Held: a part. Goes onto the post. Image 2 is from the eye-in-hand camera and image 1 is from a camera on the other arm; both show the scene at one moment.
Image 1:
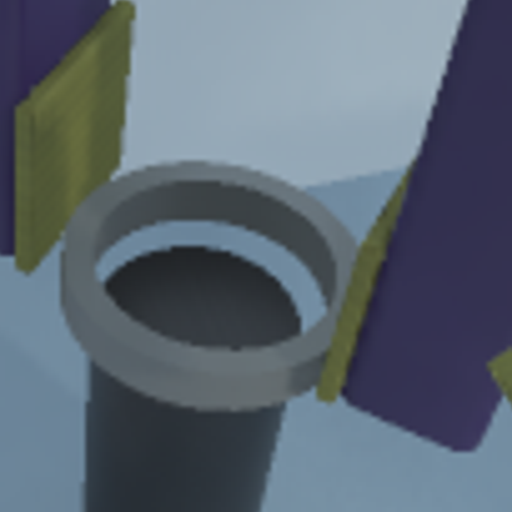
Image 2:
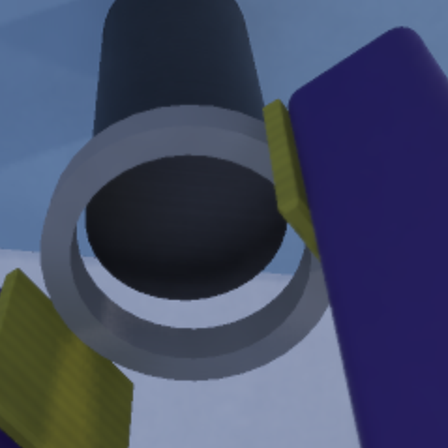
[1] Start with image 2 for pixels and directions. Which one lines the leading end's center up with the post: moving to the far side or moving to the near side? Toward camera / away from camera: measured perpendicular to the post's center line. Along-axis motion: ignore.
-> far side
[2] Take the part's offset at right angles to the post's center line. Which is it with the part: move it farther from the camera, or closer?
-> Move it farther from the camera, 0.8 mm.
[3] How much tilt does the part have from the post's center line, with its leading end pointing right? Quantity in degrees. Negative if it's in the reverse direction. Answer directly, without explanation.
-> 3
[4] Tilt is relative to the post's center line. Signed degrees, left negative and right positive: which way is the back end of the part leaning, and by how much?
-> -3°
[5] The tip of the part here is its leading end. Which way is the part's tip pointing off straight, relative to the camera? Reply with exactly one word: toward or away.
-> away
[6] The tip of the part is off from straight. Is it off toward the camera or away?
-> away
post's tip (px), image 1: (195, 325)
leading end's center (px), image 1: (208, 300)
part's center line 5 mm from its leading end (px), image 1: (215, 263)
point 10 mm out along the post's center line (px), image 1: (205, 257)
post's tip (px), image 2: (186, 221)
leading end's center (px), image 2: (191, 235)
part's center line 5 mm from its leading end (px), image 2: (190, 261)
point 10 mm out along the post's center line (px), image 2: (190, 278)
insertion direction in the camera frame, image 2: [-0.04, -0.52, 0.85]
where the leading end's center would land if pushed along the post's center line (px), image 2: (189, 215)
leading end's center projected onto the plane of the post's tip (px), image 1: (204, 324)
